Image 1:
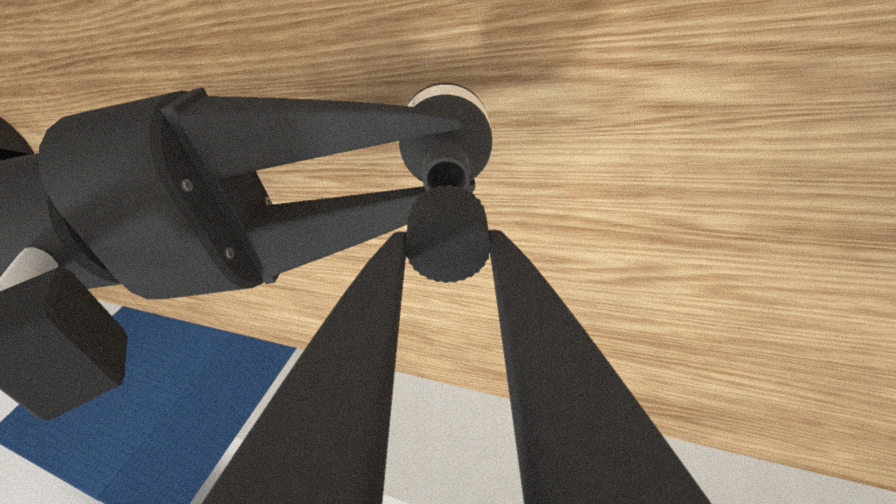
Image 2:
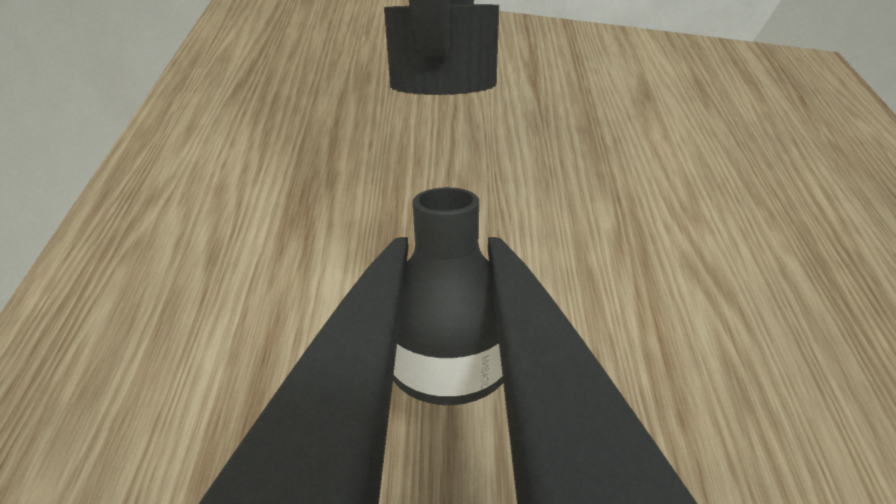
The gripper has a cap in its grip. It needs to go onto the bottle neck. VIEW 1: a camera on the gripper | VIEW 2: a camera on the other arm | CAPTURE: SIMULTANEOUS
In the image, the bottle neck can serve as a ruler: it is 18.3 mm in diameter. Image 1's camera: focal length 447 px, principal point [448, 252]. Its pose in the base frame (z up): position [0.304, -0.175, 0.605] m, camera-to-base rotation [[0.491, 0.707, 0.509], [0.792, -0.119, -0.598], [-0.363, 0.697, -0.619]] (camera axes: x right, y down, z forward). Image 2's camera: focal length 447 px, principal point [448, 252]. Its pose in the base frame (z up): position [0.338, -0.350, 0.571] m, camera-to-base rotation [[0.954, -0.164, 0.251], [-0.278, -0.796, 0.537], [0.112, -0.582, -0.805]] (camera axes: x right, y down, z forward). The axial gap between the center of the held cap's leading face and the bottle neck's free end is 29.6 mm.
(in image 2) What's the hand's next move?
It's lined up and straight, so push it straight on.
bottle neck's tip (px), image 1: [446, 179]
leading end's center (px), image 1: [447, 220]
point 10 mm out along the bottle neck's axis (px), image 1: [446, 192]
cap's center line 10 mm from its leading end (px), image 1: [447, 237]
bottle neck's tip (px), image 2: [445, 199]
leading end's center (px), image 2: [443, 84]
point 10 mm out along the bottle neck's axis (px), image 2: [445, 163]
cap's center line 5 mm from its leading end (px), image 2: [442, 62]
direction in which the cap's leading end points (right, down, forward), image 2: [0.02, 0.87, 0.50]
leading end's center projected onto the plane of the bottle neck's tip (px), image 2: [445, 199]
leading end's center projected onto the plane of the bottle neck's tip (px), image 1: [446, 179]

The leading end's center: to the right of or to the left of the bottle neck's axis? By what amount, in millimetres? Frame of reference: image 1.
0.0 mm
